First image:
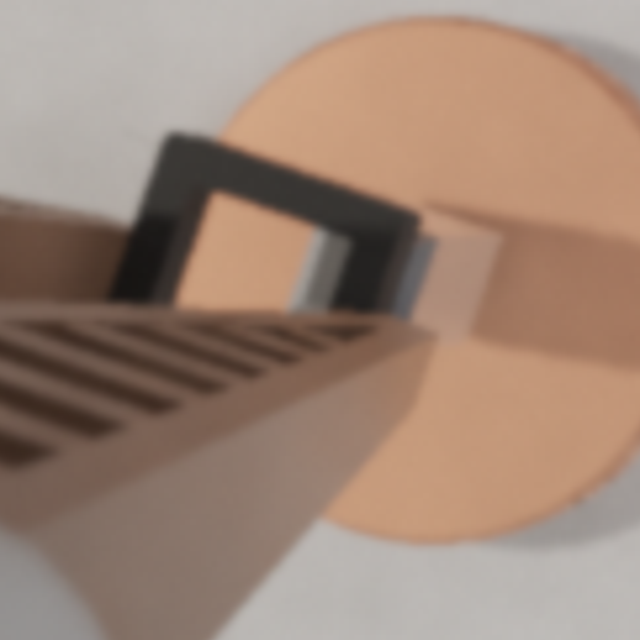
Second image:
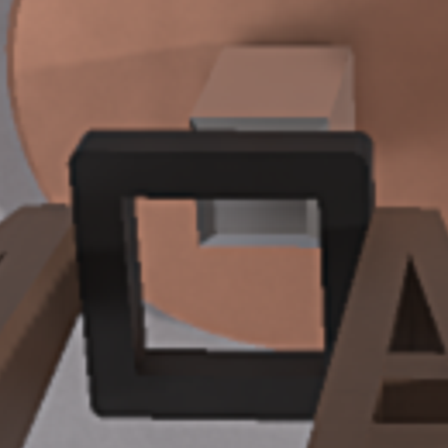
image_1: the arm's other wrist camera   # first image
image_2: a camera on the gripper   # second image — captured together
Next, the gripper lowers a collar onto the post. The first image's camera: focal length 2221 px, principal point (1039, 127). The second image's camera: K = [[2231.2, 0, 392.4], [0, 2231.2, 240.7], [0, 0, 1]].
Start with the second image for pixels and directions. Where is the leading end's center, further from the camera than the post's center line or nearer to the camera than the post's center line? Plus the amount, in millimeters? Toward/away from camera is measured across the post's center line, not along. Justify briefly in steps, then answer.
The second image: leading end at (234, 264), post at (259, 192)
The first image: leading end at (266, 292), post at (354, 276)
Let g be the gap along the axis, d the offset away from the second image's camera, and s the offset to the right in the second image
s ≈ 0.1 mm
In the second image it looks 5.8 mm out along the axis: 0.4 g + 0.92 d = 5.8
In the first image it looks 7.2 mm out along the axis: 0.37 g - 0.65 d + 0.66 s = 7.2
Solving: g = 17.2 mm, d = -1.2 mm
Answer: 1.2 mm nearer

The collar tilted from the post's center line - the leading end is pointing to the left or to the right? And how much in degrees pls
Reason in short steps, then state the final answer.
Leading end at (234, 264)
10 mm back along its center line: (213, 320)
If it were straight, that would be at (213, 320)
The difference has a component of 0.1 px to the left
At about 13.89 px/mm, that's 0.1 / 13.89 = 0.0 mm
Its tail end leans asin(0.0 / 10) = 0° that way
Answer: 0 deg

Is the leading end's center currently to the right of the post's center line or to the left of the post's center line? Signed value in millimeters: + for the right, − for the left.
0.1
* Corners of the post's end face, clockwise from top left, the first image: (329, 223), (405, 250), (378, 328), (302, 301)
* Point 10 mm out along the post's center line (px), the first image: (310, 279)
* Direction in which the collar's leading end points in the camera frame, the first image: [0.08, 0.04, 1.00]
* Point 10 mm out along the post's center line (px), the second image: (242, 239)
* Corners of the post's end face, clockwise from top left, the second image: (210, 148), (303, 149), (307, 235), (216, 234)
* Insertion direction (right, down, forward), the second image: [0.08, -0.40, 0.91]
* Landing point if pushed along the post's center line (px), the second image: (265, 179)
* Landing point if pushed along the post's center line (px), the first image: (344, 285)
